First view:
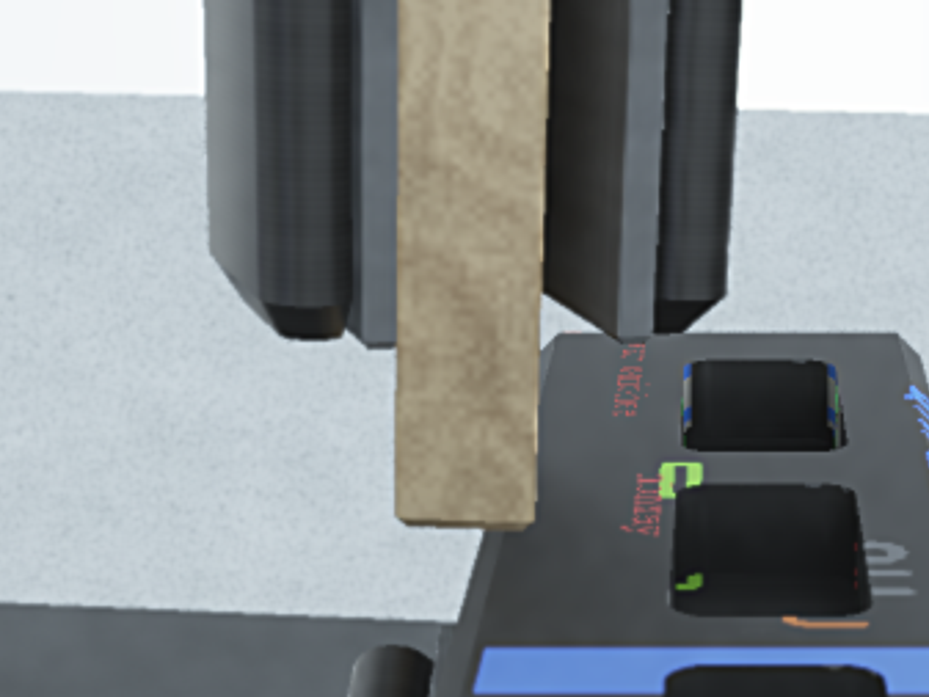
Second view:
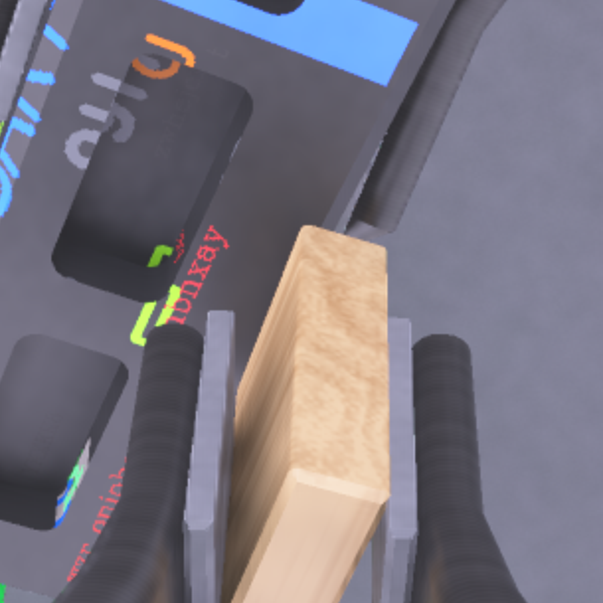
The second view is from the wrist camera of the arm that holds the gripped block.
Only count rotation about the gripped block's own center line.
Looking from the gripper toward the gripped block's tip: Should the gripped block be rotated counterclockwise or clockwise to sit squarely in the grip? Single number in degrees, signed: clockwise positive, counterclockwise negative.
-17
